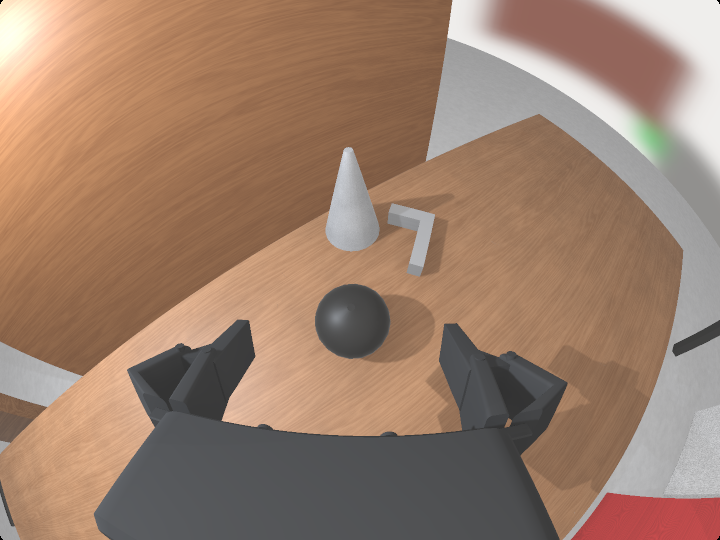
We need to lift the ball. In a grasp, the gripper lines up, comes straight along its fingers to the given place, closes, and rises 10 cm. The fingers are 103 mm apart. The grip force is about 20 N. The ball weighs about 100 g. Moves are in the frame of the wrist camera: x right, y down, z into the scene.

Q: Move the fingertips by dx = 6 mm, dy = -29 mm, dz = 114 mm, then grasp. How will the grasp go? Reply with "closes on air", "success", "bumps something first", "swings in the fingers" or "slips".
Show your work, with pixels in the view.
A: Open fingertips: (302, 280) and (413, 281)
Their height above the table: 50 mm
Way in: clear.
The fingers overlap it by 39 mm from their tips.
They meet a corner or a slope.
That's too steep for friction to hold.
Answer: slips

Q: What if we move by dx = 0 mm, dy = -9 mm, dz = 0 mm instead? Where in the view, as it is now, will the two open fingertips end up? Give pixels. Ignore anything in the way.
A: (251, 323) and (442, 326)

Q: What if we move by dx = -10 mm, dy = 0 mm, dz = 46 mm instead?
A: (263, 323) and (409, 326)

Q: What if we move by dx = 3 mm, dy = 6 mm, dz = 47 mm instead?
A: (281, 332) and (426, 334)

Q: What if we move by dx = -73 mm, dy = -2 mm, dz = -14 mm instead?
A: (140, 330) and (297, 348)

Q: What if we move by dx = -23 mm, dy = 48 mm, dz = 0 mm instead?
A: (226, 410) and (396, 423)

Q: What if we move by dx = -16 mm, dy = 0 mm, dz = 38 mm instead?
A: (251, 325) and (402, 329)

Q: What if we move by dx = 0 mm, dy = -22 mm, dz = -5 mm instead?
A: (247, 300) and (445, 303)

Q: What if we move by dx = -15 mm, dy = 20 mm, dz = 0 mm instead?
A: (231, 369) and (412, 378)
